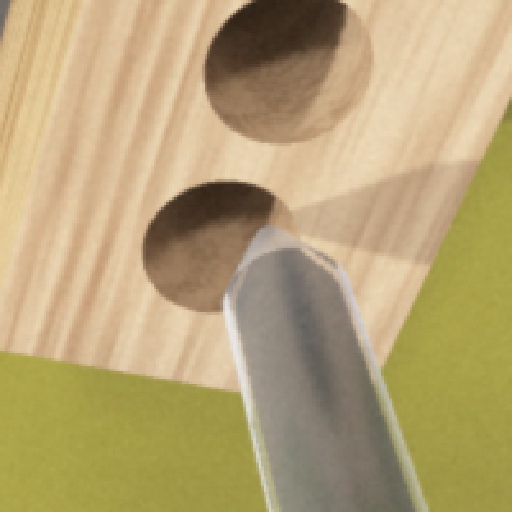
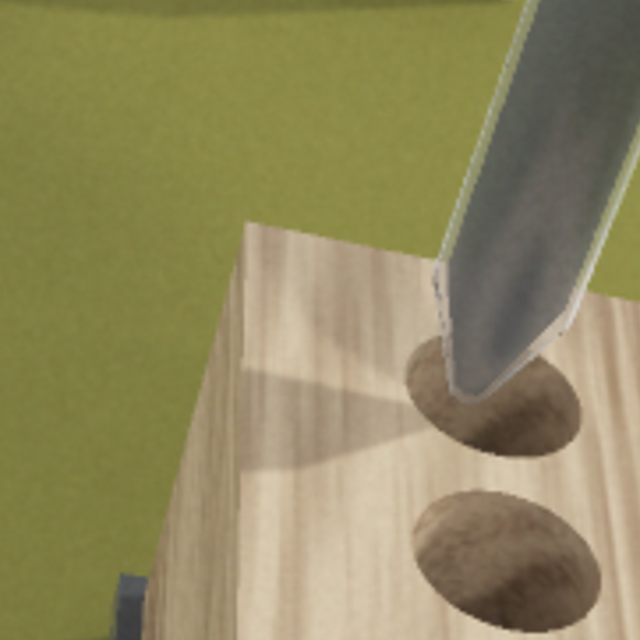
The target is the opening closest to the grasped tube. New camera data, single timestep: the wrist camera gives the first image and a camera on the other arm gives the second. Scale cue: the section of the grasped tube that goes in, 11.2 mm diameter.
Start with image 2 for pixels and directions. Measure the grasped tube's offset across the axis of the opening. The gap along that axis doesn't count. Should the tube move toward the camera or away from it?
away

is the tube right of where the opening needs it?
no

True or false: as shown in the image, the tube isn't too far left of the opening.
False
